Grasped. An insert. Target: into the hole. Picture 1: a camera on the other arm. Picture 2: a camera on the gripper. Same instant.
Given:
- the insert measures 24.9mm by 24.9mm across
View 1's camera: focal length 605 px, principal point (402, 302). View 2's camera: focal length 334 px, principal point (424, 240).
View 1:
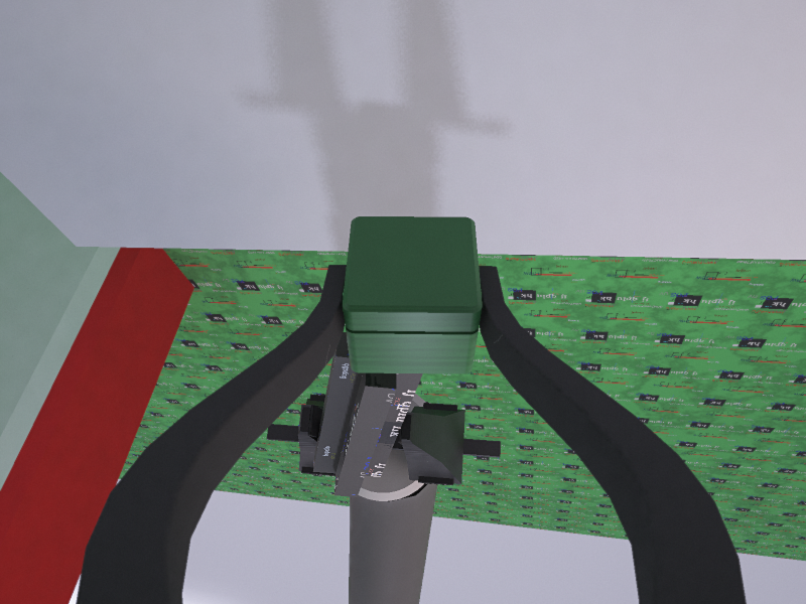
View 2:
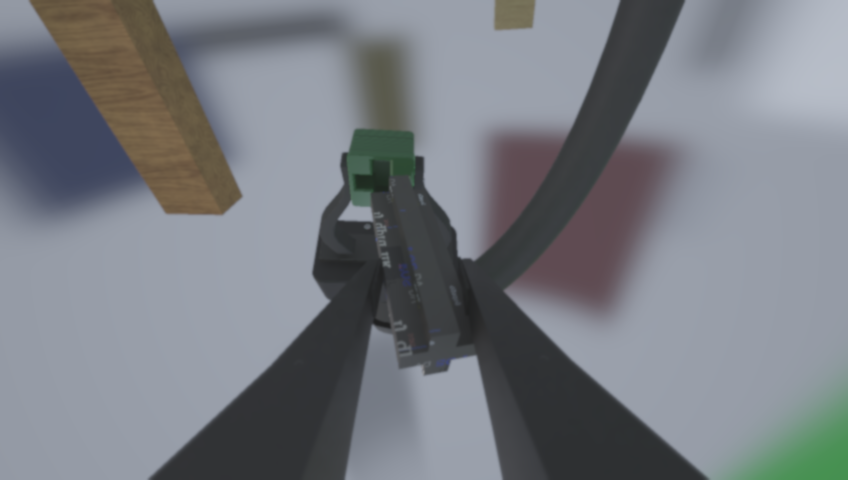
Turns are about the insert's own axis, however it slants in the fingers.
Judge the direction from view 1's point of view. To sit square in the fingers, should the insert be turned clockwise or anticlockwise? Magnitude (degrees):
5° clockwise
